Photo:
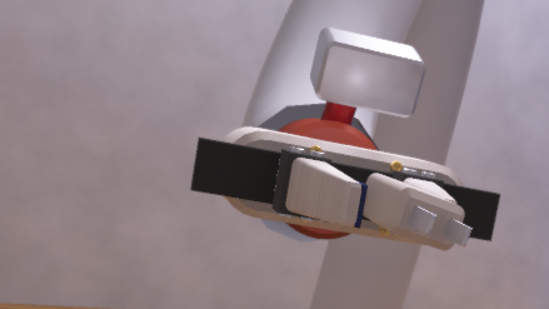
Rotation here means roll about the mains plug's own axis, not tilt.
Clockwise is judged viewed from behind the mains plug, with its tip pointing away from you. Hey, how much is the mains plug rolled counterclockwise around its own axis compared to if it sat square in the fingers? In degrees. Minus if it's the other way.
+10
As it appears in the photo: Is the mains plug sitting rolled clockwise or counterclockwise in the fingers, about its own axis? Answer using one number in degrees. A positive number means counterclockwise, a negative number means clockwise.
-10
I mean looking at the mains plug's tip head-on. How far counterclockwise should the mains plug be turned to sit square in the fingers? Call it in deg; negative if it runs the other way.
+10
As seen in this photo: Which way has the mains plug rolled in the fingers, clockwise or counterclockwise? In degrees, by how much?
10° clockwise
